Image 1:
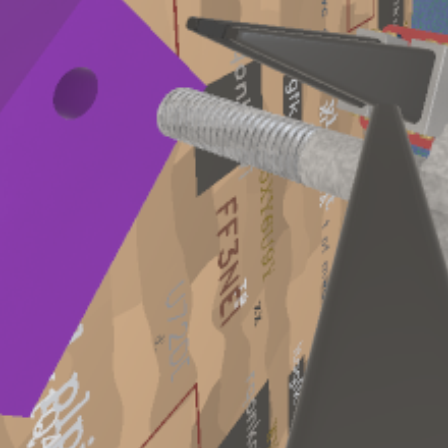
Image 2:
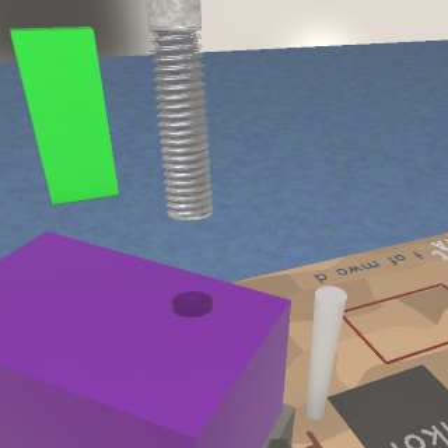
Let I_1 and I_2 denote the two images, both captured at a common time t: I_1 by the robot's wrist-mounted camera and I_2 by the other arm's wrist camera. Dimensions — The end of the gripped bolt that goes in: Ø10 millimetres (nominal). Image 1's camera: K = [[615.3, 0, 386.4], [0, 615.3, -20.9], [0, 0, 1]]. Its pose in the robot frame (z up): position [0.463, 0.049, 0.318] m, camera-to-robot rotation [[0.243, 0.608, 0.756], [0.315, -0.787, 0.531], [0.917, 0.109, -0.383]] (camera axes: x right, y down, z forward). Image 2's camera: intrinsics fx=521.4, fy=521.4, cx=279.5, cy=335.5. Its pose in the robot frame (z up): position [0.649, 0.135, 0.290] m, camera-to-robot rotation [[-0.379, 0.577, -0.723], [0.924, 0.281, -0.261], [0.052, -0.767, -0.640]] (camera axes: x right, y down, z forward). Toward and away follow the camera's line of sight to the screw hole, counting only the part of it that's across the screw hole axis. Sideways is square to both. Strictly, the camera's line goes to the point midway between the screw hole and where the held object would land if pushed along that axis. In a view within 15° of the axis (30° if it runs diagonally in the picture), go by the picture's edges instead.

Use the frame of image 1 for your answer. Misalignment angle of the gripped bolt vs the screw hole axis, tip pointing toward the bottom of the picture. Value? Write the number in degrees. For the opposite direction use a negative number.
-3

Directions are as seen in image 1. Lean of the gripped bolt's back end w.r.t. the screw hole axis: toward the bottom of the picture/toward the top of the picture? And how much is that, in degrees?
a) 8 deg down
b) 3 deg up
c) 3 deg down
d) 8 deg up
c

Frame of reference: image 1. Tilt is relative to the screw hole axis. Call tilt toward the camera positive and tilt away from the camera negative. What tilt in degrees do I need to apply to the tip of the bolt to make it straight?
+8°

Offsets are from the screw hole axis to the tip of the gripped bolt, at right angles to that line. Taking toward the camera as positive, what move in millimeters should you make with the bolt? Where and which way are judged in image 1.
1.1 mm

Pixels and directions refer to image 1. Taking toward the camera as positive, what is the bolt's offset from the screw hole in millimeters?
-1.1 mm
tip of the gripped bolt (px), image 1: [176, 111]
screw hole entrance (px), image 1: [76, 92]
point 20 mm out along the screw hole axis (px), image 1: [150, 111]
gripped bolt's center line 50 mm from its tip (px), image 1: [396, 182]
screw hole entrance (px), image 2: [192, 303]
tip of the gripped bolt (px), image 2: [190, 213]
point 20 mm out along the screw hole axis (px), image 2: [187, 232]
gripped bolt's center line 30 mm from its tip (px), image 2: [177, 57]
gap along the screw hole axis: 25.2 mm
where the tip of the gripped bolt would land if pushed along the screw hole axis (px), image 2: [196, 307]
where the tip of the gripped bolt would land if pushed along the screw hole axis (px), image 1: [82, 88]

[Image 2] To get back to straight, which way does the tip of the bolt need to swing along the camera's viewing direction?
Away from the camera

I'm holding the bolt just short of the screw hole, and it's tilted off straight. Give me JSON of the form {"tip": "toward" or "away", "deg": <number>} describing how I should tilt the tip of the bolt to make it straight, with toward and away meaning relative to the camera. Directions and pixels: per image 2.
{"tip": "away", "deg": 8}
